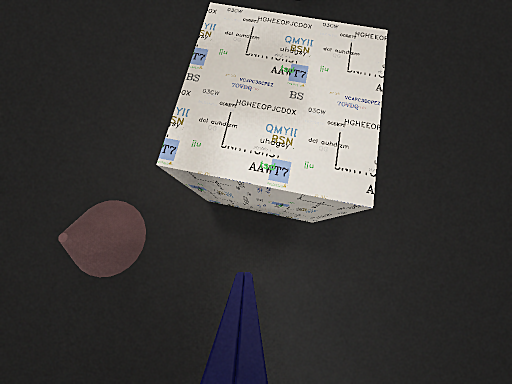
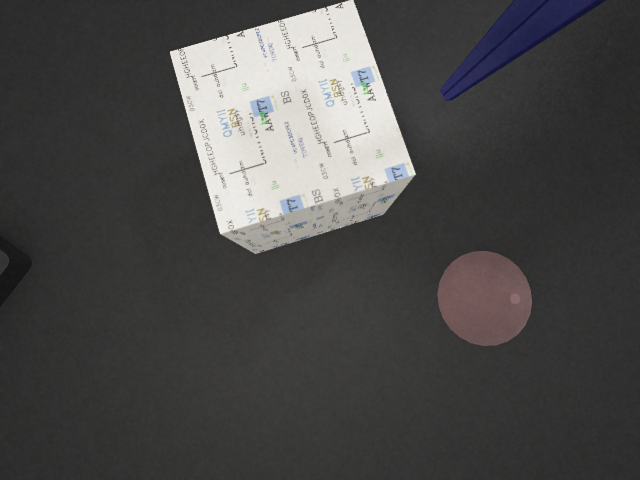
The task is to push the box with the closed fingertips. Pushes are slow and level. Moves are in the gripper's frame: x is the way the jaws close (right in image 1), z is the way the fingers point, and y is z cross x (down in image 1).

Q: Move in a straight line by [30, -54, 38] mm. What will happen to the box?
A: It slides, and turns counterclockwise by about 15° (seen from above).

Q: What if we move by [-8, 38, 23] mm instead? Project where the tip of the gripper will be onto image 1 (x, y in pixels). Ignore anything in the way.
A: [236, 290]

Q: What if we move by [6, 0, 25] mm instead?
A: [255, 246]

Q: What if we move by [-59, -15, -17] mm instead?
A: [106, 276]
